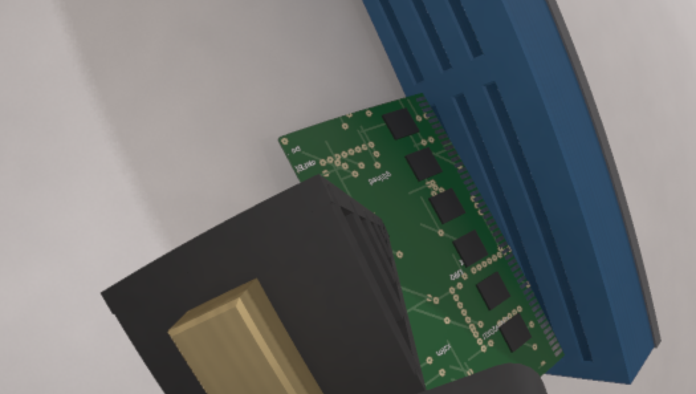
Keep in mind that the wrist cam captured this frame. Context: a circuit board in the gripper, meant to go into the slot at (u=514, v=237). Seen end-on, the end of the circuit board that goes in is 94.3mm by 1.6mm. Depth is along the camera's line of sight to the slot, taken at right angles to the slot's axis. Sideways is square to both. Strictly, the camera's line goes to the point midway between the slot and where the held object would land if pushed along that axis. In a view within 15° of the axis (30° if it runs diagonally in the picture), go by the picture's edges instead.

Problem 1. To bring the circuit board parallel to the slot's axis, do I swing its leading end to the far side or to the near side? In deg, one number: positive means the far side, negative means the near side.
1

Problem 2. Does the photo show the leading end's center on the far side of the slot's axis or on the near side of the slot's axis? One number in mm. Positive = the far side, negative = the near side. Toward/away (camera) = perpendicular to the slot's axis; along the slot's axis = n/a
-3.7

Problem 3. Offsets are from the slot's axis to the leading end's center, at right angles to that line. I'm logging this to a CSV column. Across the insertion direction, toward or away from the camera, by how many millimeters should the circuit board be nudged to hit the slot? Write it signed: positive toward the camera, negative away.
-3.7

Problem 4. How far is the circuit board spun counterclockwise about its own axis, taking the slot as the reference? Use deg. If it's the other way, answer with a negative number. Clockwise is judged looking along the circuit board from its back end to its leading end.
16

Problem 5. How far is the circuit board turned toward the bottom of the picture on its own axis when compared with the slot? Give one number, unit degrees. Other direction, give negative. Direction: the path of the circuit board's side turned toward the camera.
-16

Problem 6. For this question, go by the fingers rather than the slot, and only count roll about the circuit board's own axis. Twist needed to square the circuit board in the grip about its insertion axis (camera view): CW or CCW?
CW

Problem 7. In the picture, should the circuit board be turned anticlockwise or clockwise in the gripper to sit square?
clockwise

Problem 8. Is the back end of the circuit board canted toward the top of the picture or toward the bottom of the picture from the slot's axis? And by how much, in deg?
Up, 6 deg

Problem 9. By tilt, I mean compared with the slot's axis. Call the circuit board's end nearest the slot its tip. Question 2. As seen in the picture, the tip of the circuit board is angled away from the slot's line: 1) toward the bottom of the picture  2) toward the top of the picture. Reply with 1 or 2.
1

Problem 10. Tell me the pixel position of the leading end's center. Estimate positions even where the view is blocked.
(495, 223)

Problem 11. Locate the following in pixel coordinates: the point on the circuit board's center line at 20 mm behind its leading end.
(450, 248)

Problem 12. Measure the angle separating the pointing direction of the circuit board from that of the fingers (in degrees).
48 deg

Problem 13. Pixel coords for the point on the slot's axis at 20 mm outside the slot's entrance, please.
(477, 267)

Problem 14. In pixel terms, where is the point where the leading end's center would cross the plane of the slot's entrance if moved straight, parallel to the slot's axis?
(506, 214)
